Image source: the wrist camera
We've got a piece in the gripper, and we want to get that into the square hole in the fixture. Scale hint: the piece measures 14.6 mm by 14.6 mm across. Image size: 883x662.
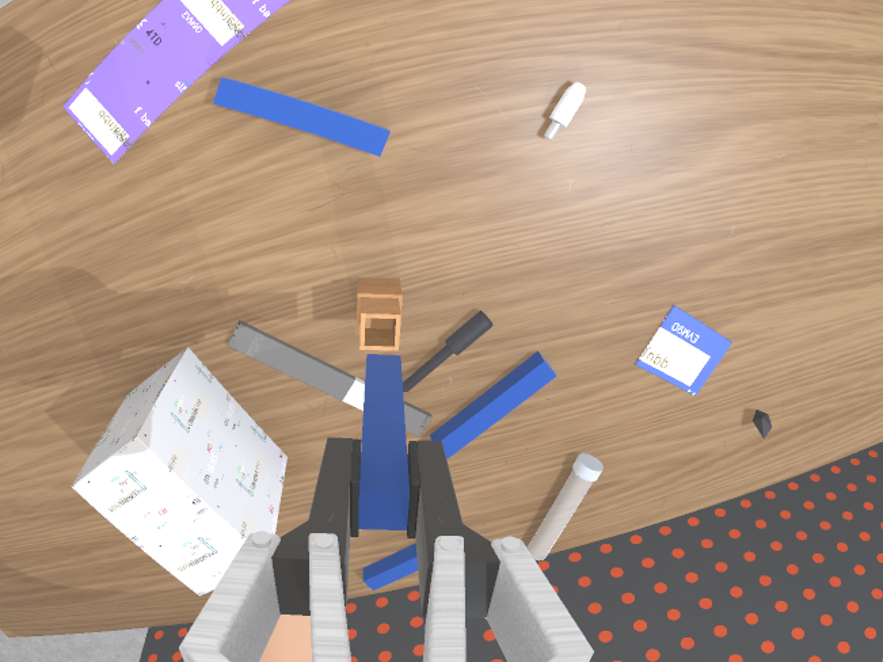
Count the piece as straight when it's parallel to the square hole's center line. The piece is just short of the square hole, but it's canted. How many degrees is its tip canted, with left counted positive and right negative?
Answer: -2°
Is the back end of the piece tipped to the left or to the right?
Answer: left
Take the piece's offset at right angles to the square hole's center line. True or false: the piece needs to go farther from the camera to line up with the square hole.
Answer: True
